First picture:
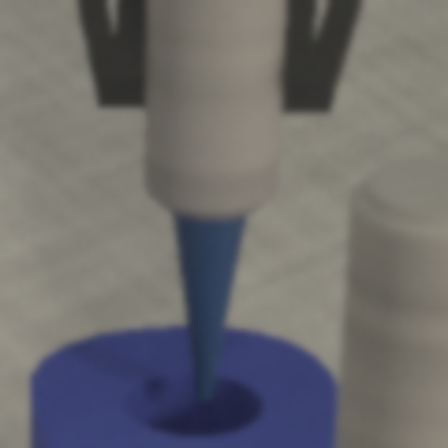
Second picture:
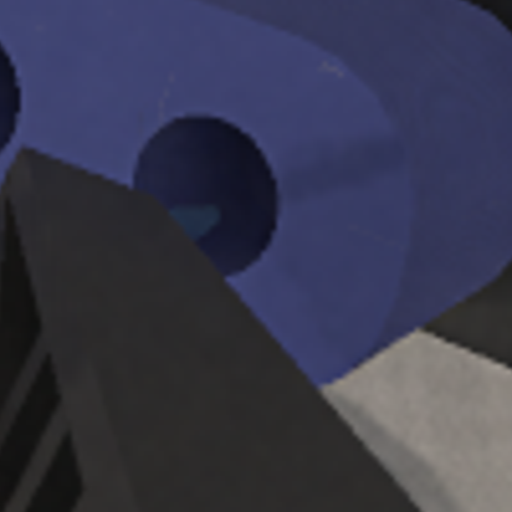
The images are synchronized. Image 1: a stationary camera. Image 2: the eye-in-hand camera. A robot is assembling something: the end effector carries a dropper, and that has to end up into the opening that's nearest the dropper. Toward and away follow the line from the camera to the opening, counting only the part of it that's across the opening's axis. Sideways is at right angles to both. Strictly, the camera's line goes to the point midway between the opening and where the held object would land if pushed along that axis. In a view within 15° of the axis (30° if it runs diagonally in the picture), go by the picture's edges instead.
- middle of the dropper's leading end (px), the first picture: [203, 397]
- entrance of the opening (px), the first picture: [194, 404]
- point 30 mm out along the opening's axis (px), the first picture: [205, 46]
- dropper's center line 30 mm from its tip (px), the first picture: [215, 38]
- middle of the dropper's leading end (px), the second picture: [211, 215]
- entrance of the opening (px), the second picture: [204, 196]
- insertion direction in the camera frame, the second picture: [0.52, 0.00, 0.86]
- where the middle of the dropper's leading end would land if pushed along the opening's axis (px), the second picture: [212, 214]
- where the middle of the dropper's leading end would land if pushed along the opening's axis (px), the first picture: [203, 398]
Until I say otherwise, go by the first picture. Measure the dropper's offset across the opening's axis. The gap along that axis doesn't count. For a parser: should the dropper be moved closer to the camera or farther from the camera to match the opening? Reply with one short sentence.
It should be moved closer to the camera.
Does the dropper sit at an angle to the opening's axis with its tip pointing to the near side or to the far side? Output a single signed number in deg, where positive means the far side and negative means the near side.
0
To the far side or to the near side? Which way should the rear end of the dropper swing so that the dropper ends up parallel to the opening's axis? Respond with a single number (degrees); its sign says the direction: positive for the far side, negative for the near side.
0
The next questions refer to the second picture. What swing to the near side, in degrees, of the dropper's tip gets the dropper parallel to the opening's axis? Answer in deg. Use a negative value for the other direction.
0
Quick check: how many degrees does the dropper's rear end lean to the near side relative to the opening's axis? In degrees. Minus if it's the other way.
0
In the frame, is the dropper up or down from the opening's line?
It's down from the line in the frame.
